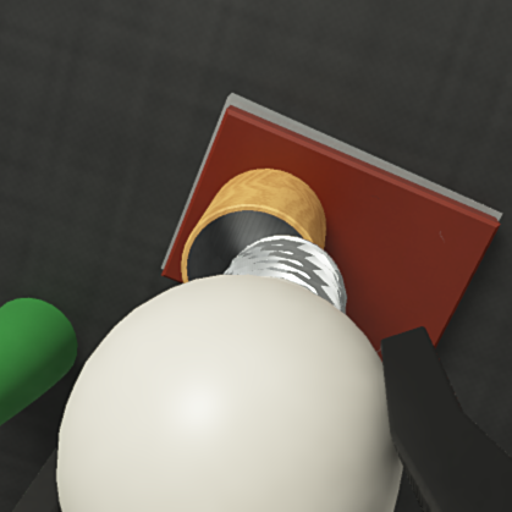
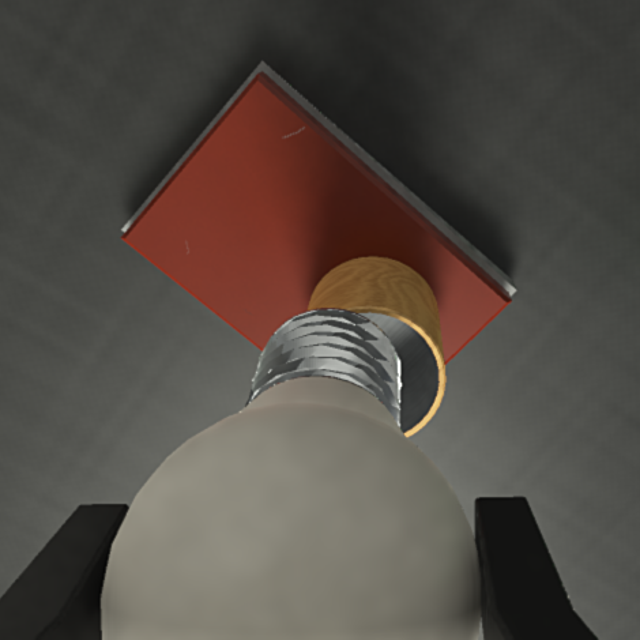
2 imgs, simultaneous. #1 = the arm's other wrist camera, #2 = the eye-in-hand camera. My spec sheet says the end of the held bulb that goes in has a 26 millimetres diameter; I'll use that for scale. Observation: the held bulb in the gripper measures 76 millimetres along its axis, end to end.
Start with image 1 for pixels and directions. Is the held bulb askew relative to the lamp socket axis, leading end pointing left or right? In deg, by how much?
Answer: Right, 2°

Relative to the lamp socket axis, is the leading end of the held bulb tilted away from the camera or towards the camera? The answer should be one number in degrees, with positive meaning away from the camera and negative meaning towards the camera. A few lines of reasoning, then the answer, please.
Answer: Leading end at (285, 291)
50 mm back along its center line: (241, 425)
If it were straight, that would be at (251, 440)
The difference has a component of 12.1 px towards the camera
At about 6.23 px/mm, that's 12.1 / 6.23 = 1.9 mm
Its rear end leans asin(1.9 / 50) = 2° that way, so its leading end points away from the camera
=> 2
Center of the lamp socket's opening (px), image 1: (250, 271)
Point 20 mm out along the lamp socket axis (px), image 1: (235, 313)
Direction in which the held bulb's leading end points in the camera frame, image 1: [0.06, -0.22, 0.97]
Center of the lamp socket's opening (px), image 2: (367, 379)
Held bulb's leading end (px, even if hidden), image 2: (330, 367)
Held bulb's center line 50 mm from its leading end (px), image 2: (301, 562)
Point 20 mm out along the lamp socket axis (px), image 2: (362, 433)
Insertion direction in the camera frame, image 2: [0.01, -0.33, 0.95]
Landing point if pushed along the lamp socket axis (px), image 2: (333, 356)
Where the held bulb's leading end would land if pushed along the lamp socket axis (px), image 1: (287, 282)
